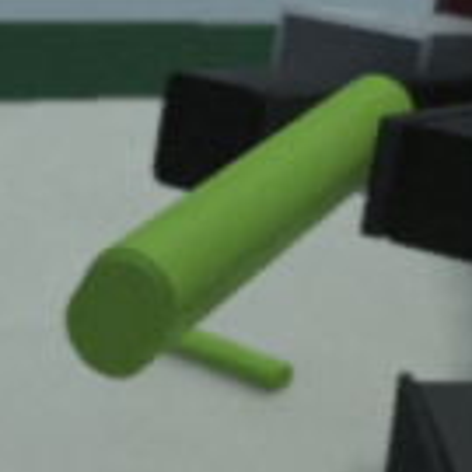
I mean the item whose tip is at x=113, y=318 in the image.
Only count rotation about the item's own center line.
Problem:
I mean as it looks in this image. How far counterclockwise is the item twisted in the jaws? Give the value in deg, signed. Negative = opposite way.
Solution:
-28

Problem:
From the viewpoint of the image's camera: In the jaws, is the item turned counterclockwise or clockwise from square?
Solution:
Clockwise

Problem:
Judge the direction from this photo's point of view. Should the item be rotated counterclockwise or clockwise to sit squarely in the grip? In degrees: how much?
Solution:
28° counterclockwise

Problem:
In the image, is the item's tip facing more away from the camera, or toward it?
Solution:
Toward
